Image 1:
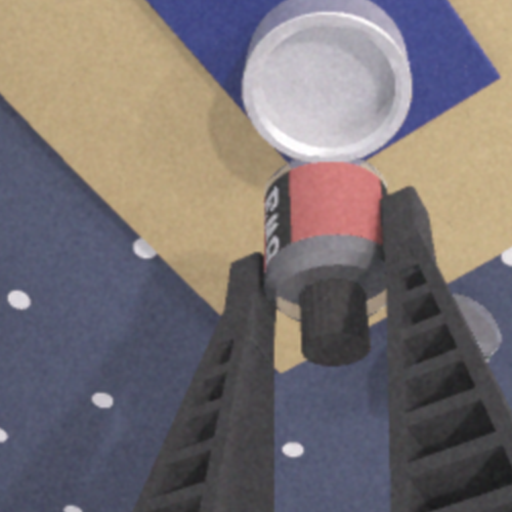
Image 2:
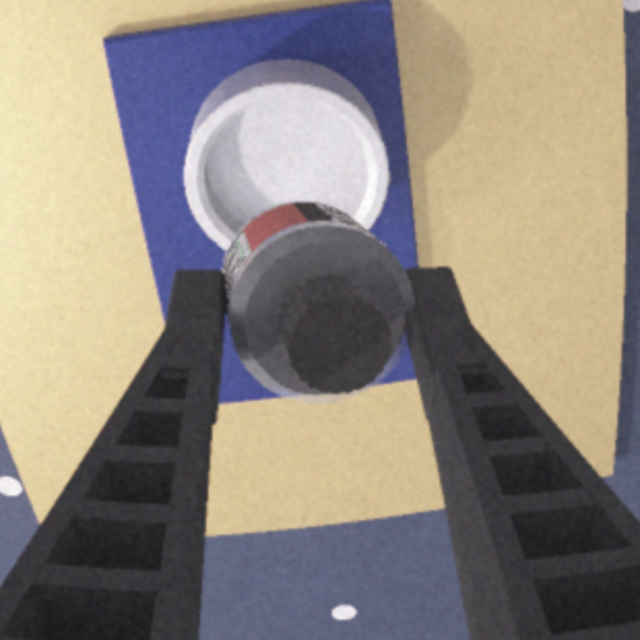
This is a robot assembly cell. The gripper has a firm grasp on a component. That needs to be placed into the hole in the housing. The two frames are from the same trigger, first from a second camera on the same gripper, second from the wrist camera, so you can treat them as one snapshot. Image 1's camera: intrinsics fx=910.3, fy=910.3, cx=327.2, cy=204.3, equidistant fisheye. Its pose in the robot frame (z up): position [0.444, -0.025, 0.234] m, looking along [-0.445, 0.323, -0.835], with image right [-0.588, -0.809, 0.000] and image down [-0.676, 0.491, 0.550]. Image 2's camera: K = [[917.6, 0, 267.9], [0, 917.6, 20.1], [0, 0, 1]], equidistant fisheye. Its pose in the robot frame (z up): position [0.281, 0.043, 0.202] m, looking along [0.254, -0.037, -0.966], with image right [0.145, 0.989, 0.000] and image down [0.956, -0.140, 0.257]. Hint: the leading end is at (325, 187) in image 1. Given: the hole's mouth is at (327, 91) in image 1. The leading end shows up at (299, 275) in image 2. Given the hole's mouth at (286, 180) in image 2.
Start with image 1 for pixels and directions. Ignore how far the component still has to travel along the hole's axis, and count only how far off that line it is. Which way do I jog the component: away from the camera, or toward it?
toward

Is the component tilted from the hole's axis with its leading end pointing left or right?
left

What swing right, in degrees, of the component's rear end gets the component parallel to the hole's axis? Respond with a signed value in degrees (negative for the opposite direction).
-3

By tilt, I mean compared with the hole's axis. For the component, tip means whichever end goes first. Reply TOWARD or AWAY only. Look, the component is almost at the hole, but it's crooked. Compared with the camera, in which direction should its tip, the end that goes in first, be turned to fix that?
AWAY

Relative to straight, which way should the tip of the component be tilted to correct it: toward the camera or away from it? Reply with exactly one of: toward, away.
away

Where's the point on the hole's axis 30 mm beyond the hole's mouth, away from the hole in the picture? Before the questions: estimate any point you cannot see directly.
(327, 151)

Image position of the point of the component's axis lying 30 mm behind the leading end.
(333, 306)

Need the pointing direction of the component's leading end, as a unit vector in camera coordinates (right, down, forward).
[-0.05, -0.78, 0.62]

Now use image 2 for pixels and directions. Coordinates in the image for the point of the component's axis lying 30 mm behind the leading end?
(328, 324)

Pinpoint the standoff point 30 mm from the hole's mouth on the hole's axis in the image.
(290, 250)

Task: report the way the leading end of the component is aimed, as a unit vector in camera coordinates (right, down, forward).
[-0.10, 0.05, 0.99]

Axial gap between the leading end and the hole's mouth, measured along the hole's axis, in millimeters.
42 mm

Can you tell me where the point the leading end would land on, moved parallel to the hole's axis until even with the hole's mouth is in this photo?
(293, 173)

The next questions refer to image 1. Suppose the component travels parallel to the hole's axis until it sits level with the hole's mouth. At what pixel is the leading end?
(325, 99)
